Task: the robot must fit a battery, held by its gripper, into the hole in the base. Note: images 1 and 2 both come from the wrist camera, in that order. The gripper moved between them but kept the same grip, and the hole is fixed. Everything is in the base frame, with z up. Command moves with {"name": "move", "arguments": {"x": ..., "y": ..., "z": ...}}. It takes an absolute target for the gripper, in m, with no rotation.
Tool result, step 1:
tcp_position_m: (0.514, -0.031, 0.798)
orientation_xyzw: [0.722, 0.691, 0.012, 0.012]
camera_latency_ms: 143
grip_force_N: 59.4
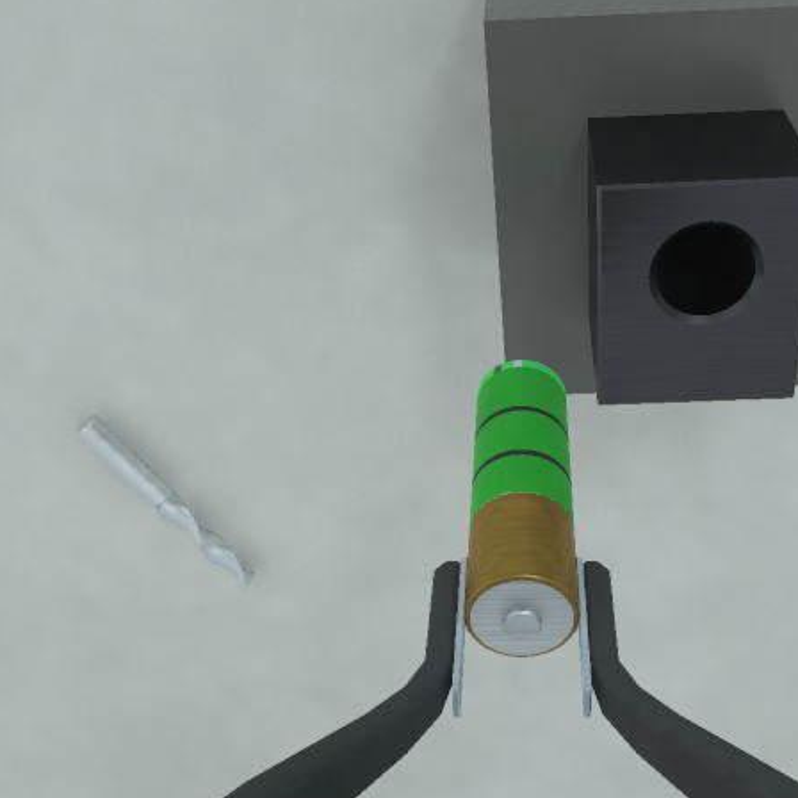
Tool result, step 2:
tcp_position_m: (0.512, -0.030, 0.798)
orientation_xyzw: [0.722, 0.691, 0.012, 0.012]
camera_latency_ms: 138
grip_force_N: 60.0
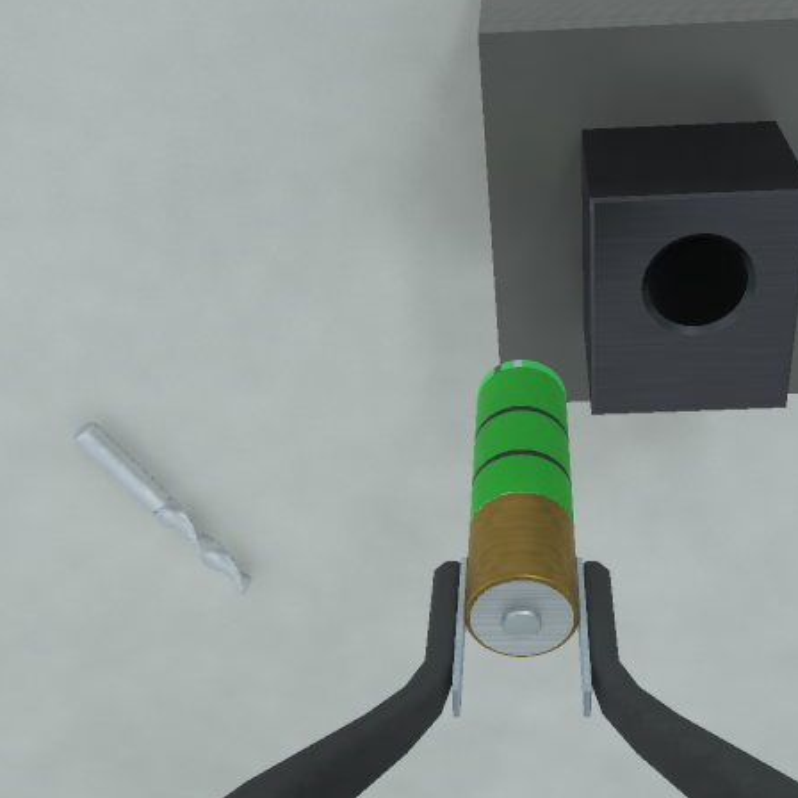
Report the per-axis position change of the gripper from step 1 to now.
(-0.002, 0.001, 0.000)
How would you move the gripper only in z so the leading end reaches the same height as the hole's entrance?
{"name": "move", "arguments": {"x": 0.512, "y": -0.030, "z": 0.791}}
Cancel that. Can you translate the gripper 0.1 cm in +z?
{"name": "move", "arguments": {"x": 0.512, "y": -0.030, "z": 0.799}}
